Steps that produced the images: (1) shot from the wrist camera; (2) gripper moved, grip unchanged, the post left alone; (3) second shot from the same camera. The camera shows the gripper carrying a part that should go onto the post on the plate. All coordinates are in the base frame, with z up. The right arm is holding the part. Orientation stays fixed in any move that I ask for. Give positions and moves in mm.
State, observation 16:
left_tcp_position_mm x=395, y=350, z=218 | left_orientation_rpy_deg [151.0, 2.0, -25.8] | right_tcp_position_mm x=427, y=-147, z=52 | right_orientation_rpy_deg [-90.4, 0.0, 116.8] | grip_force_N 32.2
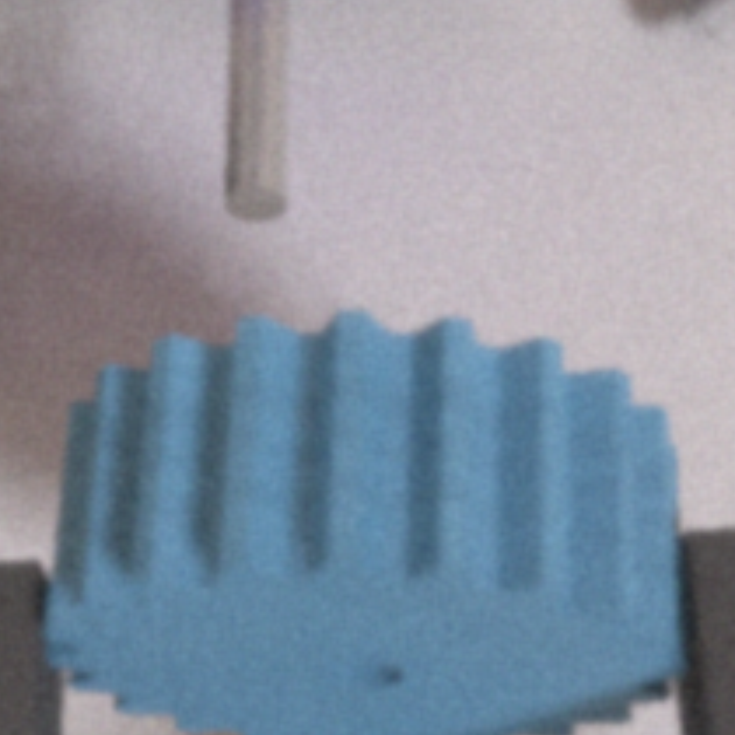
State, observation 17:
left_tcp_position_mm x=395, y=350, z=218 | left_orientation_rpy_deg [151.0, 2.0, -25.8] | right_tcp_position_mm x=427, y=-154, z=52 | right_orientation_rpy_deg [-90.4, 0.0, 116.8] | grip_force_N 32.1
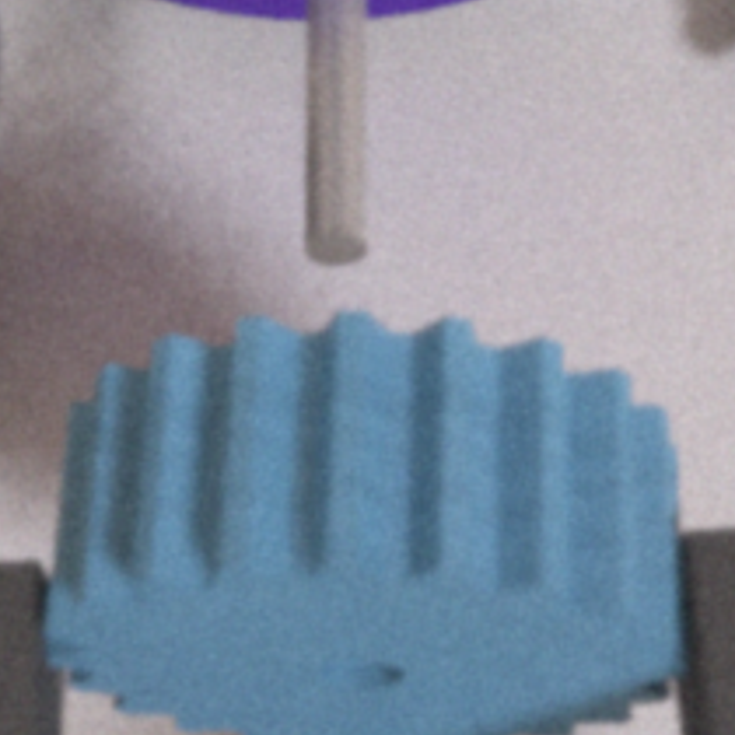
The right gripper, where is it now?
x=427, y=-154, z=52
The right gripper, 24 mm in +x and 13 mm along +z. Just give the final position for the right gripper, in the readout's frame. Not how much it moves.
x=451, y=-154, z=65
